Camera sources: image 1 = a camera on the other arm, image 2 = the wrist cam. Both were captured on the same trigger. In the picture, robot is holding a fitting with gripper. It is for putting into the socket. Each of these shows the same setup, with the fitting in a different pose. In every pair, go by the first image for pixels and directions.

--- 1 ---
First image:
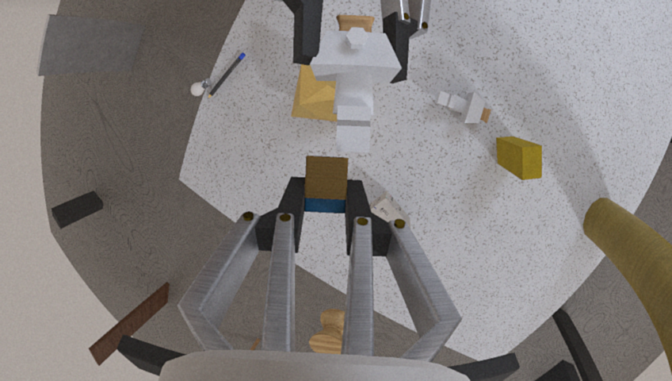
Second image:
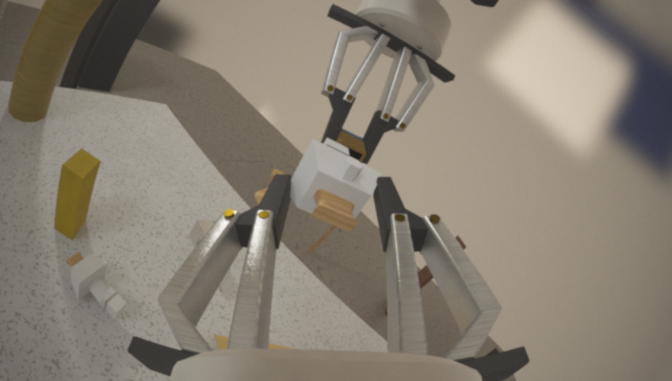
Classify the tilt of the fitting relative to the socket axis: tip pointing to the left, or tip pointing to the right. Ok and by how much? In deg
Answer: right, 1°

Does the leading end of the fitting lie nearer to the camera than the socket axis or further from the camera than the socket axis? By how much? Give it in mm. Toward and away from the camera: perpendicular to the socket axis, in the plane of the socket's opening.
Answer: nearer, 1 mm

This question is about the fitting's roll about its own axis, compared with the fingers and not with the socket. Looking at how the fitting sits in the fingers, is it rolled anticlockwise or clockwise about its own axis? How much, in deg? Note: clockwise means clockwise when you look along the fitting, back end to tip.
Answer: clockwise, 28°
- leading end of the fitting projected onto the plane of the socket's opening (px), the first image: (351, 157)
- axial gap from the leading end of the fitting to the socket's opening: 3 mm

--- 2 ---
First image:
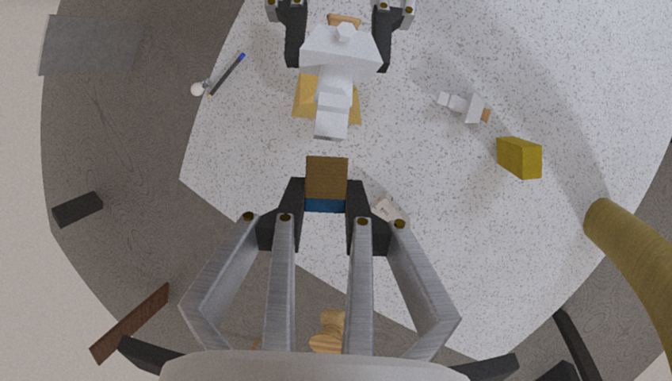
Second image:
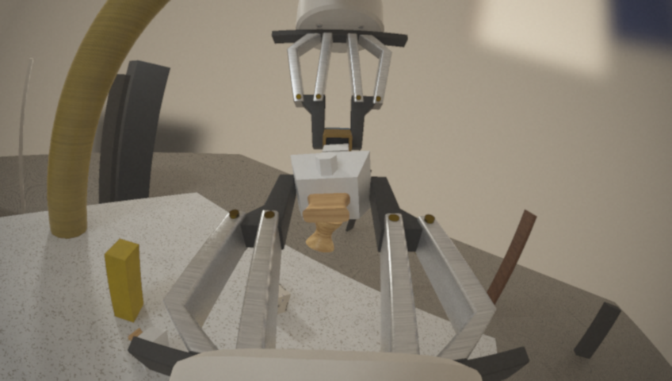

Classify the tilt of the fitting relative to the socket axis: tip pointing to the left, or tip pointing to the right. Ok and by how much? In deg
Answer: left, 4°

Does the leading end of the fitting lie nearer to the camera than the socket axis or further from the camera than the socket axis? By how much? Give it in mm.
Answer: further, 2 mm

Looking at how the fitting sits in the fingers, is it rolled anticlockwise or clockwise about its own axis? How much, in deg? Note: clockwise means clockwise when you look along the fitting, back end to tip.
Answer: anticlockwise, 6°
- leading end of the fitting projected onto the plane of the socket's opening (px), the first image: (327, 156)
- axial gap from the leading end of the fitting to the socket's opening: 9 mm

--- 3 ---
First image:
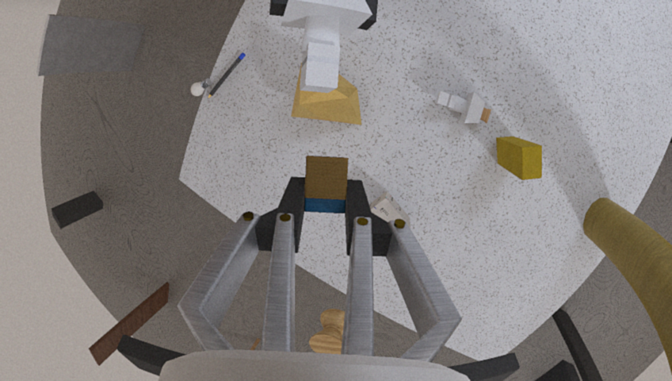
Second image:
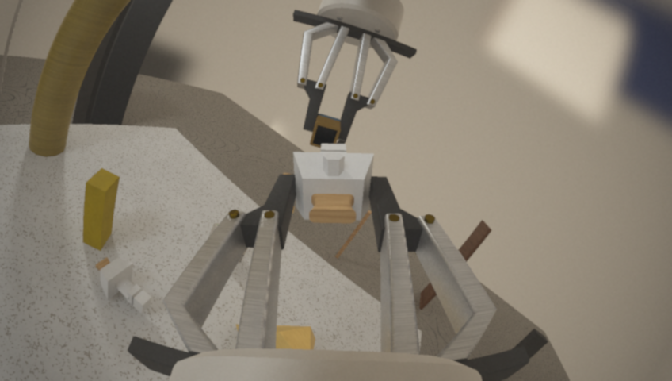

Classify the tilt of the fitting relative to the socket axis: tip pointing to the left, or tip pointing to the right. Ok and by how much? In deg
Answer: 0°

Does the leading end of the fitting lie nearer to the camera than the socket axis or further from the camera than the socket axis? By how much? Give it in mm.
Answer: nearer, 2 mm

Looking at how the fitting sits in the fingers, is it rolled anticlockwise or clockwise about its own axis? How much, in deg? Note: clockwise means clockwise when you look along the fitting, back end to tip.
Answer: 0°
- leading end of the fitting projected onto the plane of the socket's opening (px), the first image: (313, 156)
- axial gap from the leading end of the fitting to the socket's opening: 33 mm
